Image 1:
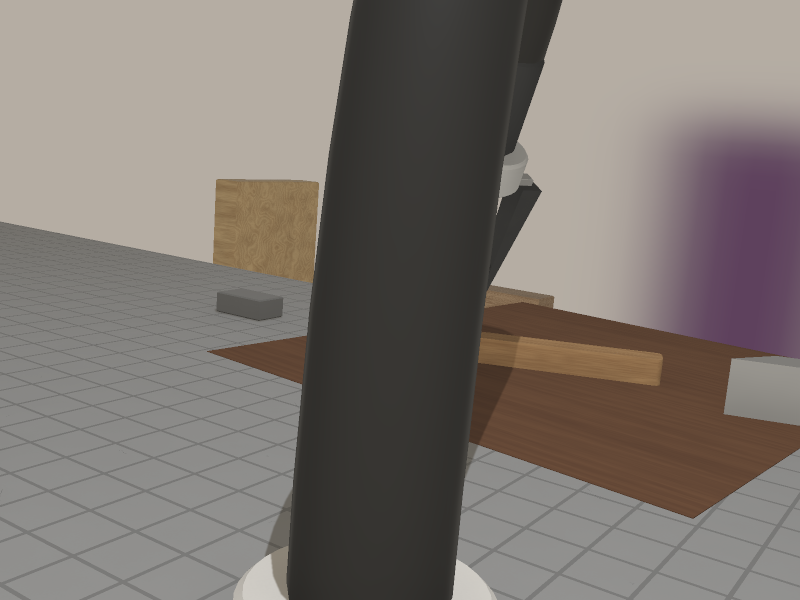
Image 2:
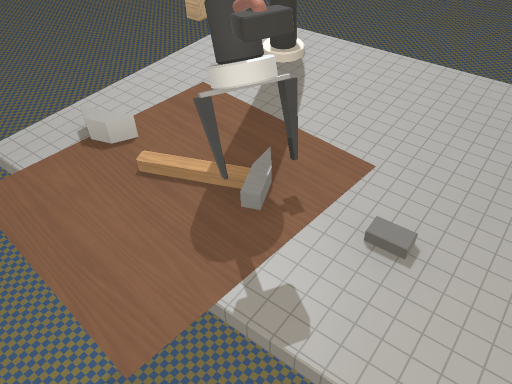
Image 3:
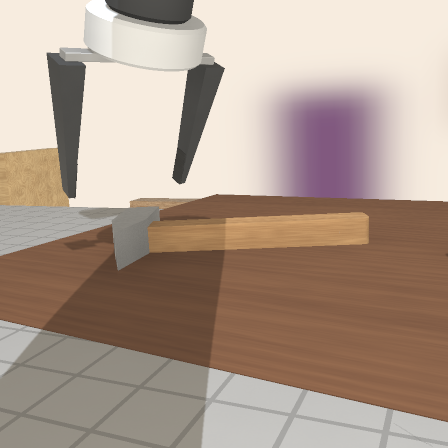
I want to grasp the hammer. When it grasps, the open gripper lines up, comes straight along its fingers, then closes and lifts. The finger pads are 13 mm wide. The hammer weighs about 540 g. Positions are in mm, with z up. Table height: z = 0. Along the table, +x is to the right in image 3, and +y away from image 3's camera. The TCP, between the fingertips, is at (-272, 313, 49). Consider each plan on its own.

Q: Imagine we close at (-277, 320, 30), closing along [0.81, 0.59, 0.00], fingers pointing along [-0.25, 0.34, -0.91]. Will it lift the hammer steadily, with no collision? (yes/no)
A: no

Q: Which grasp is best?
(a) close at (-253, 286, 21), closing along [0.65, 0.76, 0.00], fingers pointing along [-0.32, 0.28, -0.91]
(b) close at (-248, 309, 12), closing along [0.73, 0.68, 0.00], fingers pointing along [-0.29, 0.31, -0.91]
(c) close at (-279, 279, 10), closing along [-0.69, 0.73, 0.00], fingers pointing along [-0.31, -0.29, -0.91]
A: (c)
